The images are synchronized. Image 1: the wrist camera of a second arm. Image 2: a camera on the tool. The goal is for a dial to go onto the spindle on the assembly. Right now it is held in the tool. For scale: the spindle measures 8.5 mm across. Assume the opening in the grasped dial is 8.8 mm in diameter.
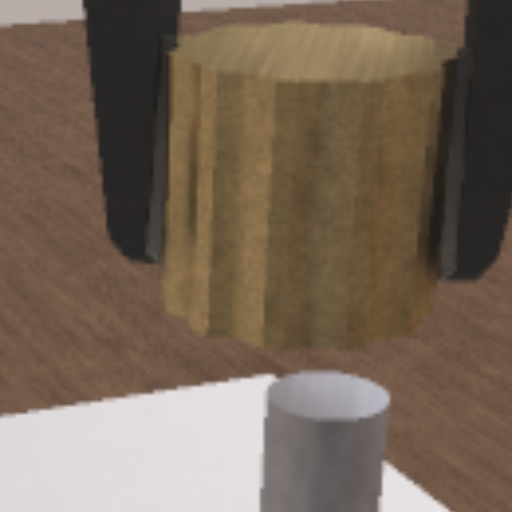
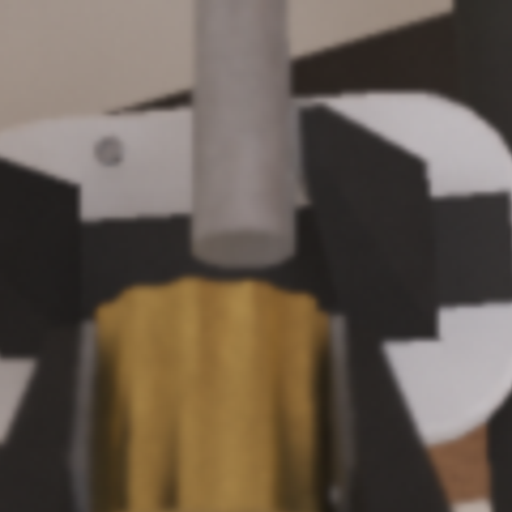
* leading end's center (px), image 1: (296, 301)
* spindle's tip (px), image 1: (327, 395)
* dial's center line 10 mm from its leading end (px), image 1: (304, 159)
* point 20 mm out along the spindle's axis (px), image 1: (348, 110)
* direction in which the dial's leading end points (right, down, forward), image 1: [0.00, 0.91, 0.42]
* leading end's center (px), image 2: (211, 320)
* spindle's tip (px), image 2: (243, 249)
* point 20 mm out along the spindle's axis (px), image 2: (245, 487)
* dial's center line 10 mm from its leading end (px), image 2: (211, 441)
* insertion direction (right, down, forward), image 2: [0.00, -0.86, 0.51]
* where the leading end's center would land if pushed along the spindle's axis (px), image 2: (212, 245)
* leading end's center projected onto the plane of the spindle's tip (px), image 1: (290, 388)
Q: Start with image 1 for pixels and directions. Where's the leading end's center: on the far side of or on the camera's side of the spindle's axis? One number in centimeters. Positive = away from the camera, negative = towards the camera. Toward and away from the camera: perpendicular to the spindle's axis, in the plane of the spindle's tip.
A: 0.08
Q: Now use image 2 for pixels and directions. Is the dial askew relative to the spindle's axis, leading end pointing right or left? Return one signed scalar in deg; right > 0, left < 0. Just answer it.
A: 0.1
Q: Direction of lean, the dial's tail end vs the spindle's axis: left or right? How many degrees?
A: 0.1° left
